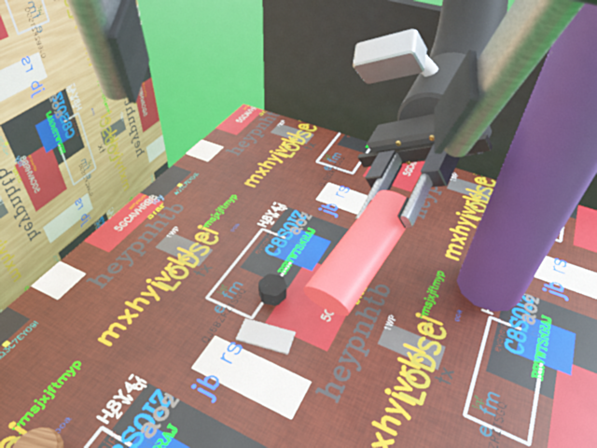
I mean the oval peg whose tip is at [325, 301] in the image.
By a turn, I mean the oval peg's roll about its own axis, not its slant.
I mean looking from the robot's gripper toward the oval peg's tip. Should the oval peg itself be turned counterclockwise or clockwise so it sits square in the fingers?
Clockwise
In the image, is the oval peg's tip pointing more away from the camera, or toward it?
Toward
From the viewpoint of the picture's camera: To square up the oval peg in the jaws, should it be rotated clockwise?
No
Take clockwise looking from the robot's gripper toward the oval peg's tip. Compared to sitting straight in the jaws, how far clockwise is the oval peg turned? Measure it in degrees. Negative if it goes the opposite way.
-32
